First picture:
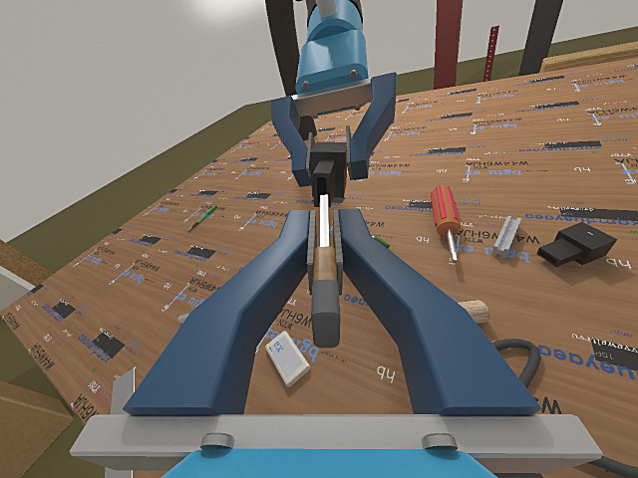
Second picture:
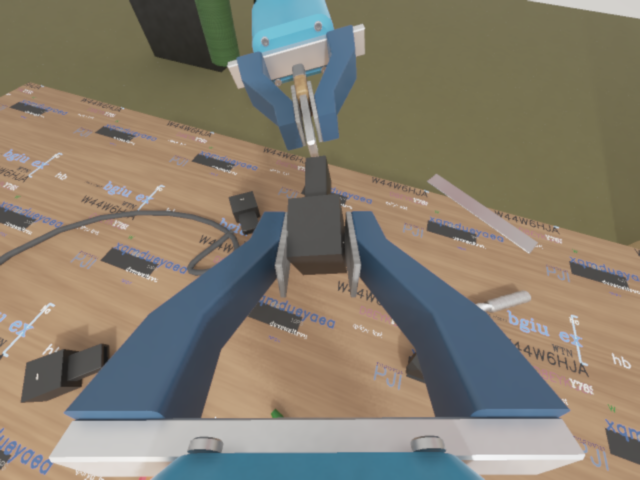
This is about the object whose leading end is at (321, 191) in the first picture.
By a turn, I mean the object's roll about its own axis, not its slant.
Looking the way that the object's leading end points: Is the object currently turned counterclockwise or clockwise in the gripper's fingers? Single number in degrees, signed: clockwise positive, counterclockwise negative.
-10
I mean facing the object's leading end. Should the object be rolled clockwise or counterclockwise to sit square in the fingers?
Counterclockwise
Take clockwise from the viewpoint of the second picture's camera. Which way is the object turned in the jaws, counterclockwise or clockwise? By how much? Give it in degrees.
Counterclockwise, 10°
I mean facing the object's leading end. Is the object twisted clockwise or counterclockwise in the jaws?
Clockwise
